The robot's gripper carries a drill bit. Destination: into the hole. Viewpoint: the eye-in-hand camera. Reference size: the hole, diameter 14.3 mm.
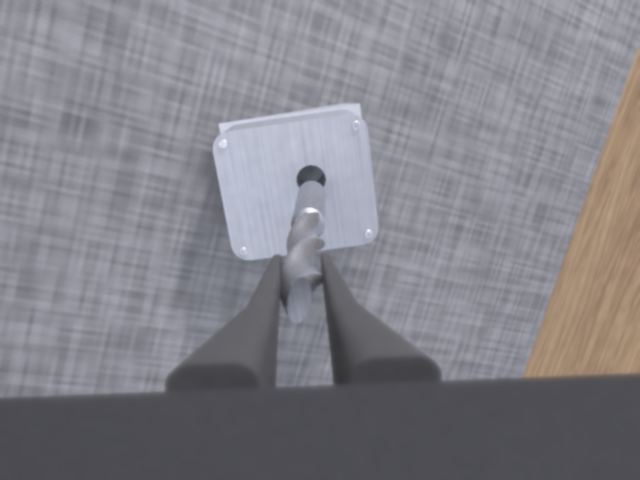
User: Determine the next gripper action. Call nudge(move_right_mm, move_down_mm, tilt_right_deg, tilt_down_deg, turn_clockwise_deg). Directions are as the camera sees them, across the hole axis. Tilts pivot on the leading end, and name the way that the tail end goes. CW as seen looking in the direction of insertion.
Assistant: nudge(0.0, -3.3, 2, 0, 0)
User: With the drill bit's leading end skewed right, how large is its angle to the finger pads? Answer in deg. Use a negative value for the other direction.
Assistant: 3
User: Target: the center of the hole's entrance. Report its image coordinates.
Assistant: (311, 179)
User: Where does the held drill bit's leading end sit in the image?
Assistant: (311, 193)
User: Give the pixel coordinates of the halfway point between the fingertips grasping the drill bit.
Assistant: (301, 262)
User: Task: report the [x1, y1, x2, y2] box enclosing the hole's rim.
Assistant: [296, 165, 325, 194]
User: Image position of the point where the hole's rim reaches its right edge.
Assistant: (325, 179)
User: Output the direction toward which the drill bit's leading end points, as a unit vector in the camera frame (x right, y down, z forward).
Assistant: [0.01, -0.29, 0.96]
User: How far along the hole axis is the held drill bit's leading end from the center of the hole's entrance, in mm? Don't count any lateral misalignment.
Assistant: Can't tell exactly from nearly end-on: about 2 to 29 mm. A side view would settle it.
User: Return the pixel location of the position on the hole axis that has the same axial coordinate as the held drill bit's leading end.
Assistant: (311, 186)
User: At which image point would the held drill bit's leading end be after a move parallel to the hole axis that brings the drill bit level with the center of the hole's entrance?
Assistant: (311, 186)
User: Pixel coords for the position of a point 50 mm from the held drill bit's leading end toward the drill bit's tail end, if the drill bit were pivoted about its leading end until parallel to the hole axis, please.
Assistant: (314, 222)
